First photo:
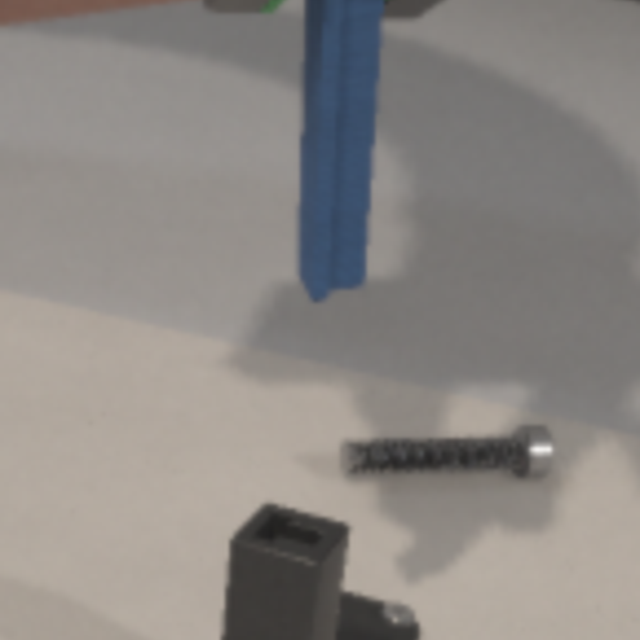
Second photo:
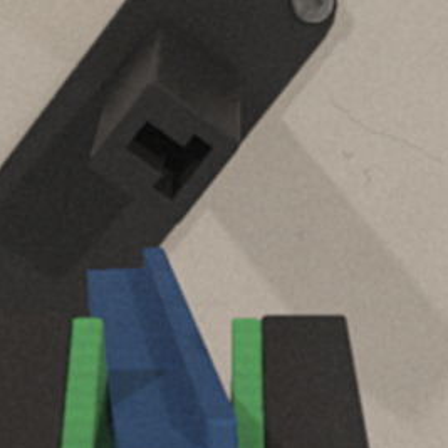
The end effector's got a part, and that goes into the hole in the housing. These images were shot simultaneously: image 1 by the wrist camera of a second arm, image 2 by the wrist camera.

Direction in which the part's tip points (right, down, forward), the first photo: [0.00, 0.70, 0.71]
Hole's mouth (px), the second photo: (164, 155)
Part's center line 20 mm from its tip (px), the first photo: (339, 153)
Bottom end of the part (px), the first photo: (332, 284)
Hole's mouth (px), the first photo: (291, 531)
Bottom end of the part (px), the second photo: (125, 285)
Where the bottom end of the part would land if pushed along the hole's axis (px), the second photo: (143, 173)

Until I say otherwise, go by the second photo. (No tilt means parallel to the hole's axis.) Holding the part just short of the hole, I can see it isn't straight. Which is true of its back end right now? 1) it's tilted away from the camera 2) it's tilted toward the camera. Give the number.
2

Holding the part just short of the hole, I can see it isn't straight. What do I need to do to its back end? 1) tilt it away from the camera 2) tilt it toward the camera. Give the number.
1

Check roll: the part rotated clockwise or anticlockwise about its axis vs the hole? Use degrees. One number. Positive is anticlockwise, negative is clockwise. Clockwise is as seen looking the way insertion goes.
+37
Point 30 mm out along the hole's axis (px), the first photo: (312, 349)
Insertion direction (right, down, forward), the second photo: [0.00, -0.31, 0.95]

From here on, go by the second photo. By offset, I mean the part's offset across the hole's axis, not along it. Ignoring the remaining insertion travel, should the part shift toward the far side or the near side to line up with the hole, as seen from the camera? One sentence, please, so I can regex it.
It should shift toward the near side.

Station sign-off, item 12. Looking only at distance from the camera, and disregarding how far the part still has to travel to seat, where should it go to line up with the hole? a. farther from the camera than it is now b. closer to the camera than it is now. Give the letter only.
b

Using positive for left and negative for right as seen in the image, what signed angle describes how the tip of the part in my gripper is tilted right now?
6°

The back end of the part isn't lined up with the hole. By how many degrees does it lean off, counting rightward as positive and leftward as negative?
+6°
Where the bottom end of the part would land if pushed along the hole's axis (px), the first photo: (304, 522)
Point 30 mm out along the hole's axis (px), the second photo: (154, 235)
